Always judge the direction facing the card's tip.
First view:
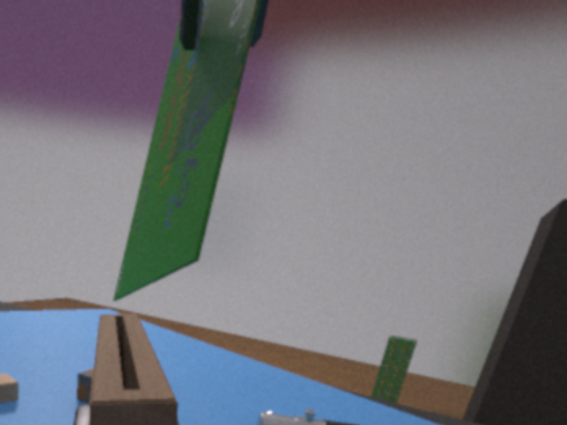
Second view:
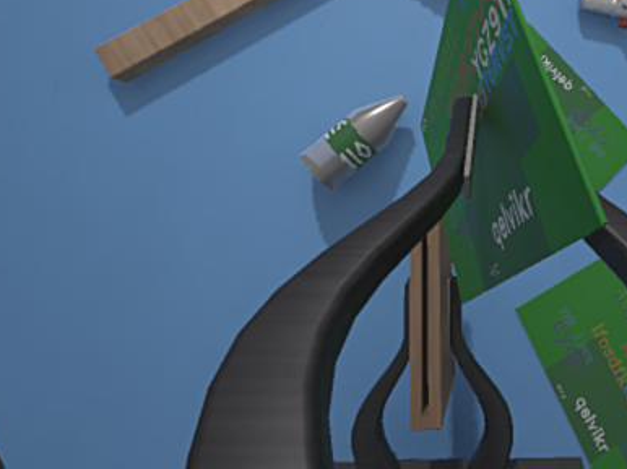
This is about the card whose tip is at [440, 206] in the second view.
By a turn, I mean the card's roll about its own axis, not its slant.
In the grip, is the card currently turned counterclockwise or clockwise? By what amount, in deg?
17.8° clockwise
